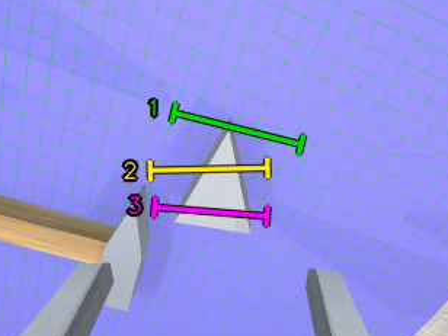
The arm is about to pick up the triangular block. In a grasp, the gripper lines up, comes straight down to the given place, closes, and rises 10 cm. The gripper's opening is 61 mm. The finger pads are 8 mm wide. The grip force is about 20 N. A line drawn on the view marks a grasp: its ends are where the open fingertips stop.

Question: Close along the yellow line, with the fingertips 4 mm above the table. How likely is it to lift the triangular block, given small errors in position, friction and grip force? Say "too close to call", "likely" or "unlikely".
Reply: likely
